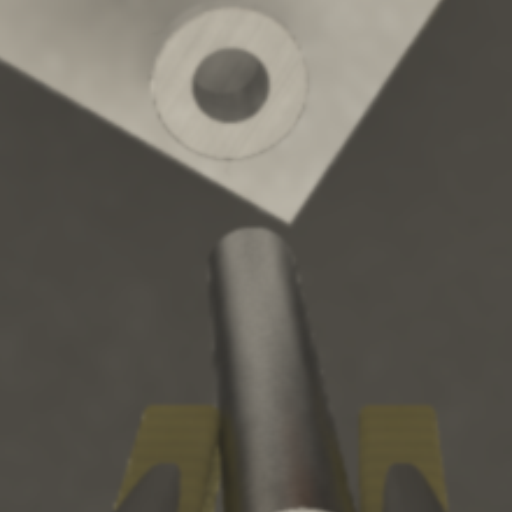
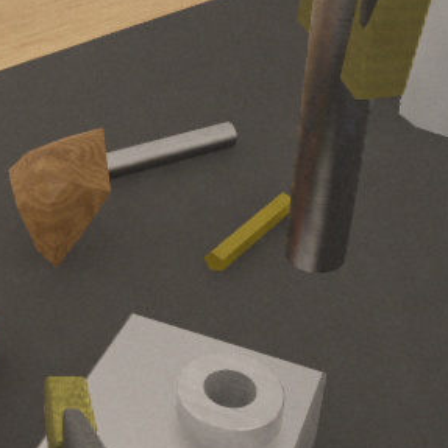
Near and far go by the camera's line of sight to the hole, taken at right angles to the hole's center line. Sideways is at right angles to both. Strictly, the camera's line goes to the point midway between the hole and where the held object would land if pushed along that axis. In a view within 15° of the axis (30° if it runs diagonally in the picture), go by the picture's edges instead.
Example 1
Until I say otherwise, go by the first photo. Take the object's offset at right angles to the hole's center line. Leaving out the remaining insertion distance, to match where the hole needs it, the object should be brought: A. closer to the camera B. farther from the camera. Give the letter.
A
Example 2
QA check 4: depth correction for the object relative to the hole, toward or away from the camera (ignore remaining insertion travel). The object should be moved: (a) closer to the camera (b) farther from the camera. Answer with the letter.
a
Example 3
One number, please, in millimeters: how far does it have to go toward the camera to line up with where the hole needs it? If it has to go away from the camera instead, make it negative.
+16 mm
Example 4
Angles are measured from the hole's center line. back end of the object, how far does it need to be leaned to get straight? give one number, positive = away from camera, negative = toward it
+1.5°
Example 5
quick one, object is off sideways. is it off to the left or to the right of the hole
to the left
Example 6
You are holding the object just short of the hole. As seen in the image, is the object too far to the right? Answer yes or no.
No
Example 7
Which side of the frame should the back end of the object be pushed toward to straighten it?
Right
